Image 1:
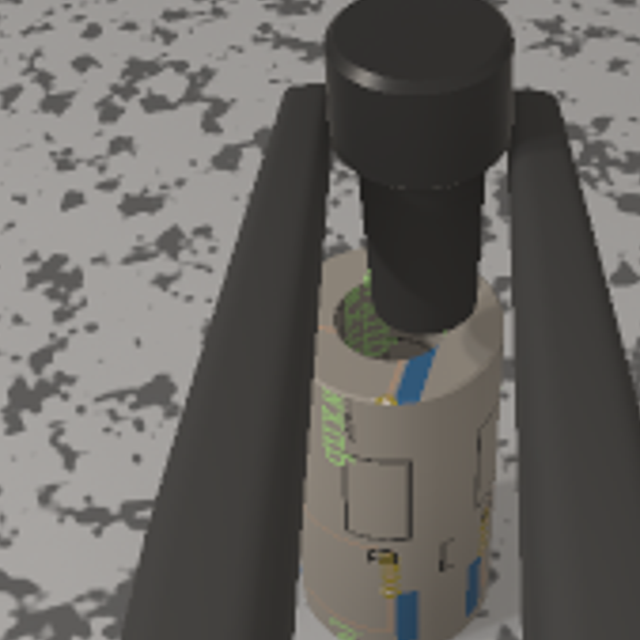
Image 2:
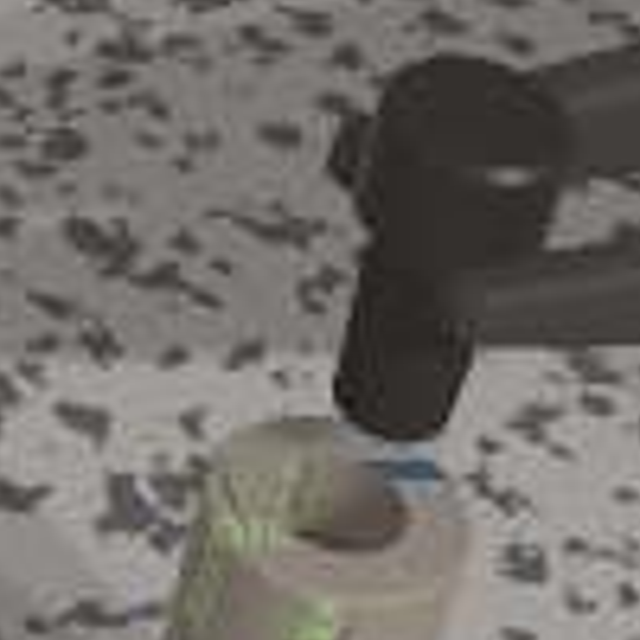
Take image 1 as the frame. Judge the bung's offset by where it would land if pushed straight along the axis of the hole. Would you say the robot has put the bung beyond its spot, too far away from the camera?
No
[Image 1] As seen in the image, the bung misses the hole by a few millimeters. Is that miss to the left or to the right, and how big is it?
To the right, 3.8 mm
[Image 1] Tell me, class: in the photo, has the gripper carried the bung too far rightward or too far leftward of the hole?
It has carried it too far rightward.
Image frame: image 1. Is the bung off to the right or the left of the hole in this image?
The right
